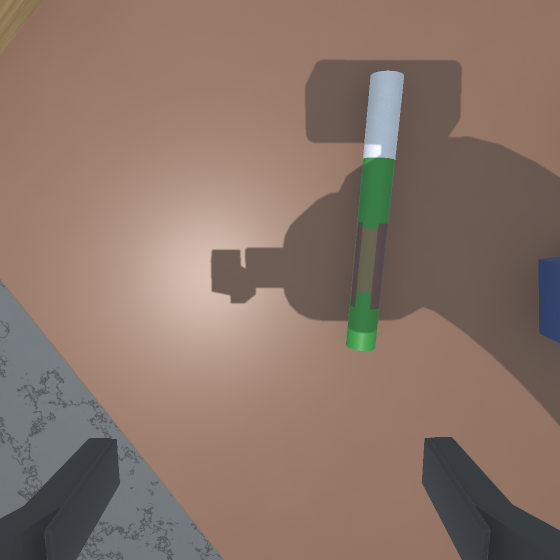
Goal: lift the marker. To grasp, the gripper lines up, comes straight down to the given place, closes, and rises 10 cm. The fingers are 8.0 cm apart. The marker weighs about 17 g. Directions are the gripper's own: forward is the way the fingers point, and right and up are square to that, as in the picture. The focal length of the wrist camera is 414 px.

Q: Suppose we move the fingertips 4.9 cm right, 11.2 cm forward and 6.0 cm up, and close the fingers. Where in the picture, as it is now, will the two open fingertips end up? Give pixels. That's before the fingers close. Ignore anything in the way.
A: (292, 218) and (450, 218)

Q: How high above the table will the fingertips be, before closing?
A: 1.6 cm

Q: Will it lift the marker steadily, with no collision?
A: No
